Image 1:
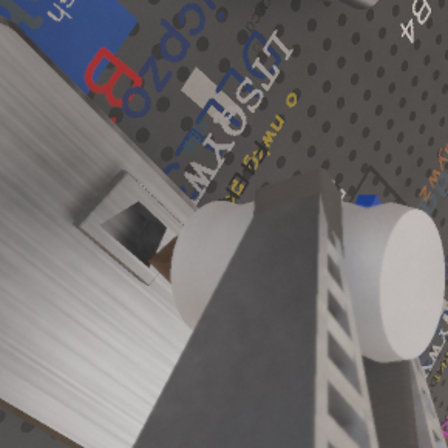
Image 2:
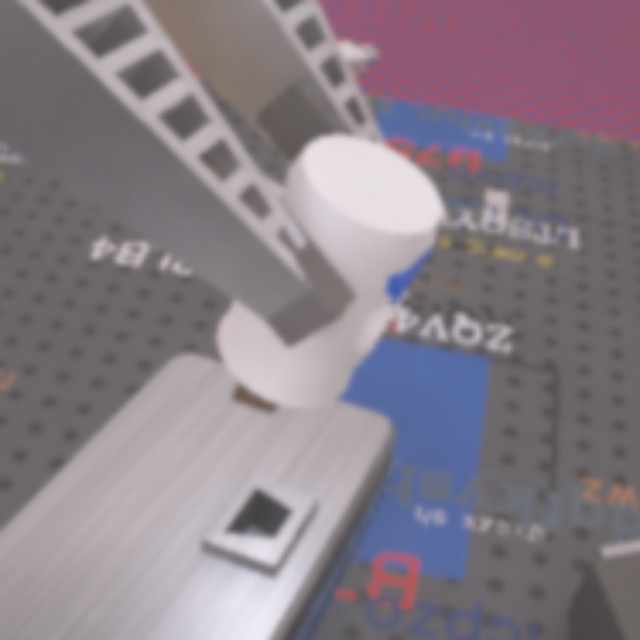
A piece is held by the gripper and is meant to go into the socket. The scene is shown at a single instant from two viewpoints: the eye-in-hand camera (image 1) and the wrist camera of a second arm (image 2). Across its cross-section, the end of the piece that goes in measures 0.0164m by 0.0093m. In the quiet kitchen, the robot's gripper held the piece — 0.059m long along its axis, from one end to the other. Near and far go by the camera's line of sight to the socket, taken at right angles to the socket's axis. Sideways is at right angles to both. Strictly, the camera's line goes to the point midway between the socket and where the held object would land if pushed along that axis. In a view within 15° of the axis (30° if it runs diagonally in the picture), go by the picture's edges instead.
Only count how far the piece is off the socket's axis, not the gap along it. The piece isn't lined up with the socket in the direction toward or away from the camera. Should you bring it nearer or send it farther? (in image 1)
Farther
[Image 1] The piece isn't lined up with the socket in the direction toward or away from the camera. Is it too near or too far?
Too near
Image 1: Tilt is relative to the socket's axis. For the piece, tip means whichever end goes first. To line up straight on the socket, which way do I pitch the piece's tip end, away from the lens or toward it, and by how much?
Away from the lens, 11°
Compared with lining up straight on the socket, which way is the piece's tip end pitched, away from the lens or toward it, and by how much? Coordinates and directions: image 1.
Toward the lens, 11°
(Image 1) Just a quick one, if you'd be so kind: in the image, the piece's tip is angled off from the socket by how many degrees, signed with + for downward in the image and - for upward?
+16°
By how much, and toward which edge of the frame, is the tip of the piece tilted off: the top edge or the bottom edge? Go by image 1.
16° toward the bottom edge
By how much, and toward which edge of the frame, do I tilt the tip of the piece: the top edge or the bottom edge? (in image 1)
16° toward the top edge
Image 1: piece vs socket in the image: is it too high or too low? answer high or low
low
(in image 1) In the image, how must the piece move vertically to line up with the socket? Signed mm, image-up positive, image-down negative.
+3.4 mm
